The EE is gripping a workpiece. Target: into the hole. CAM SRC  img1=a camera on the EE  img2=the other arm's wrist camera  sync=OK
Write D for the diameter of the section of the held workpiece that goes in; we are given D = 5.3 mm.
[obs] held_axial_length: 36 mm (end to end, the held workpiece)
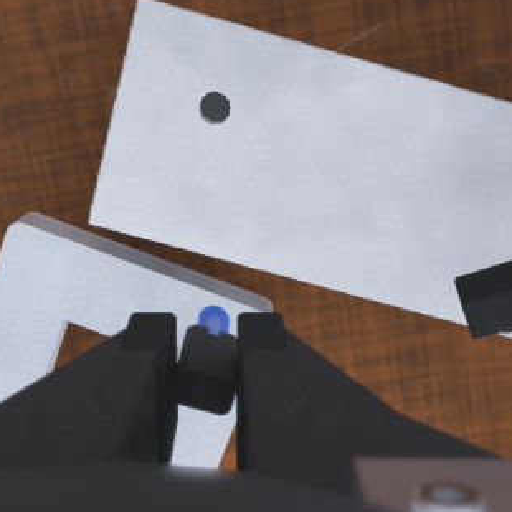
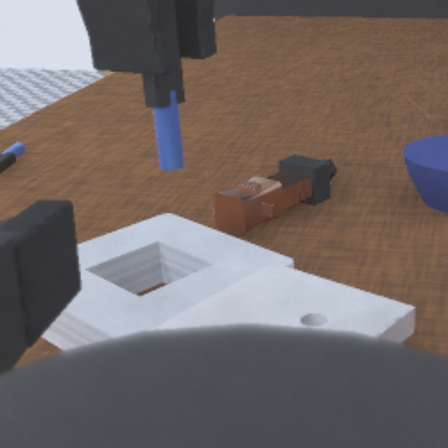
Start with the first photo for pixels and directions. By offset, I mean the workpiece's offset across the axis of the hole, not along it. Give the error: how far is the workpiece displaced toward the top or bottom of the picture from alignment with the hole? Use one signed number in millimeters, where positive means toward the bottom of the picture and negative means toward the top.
+32.2 mm
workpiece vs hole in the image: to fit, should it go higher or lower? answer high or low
high
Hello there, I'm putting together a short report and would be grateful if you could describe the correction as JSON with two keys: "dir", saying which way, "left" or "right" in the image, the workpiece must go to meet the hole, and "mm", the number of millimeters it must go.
{"dir": "left", "mm": 0.8}
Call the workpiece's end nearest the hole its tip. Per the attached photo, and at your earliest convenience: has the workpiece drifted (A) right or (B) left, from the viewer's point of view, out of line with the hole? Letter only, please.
A
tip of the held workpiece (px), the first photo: (213,320)
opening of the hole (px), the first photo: (214,108)
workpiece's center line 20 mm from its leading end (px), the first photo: (208,356)
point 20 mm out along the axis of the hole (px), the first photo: (210,114)
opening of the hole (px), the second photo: (313,319)
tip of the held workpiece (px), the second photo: (172,166)
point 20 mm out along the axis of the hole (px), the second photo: (311,237)
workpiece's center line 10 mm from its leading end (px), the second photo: (167,122)
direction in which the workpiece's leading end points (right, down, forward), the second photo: [0.01, 0.91, 0.42]
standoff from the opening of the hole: 32.7 mm
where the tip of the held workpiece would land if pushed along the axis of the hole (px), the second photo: (185,299)
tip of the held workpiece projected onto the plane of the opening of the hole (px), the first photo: (219,277)
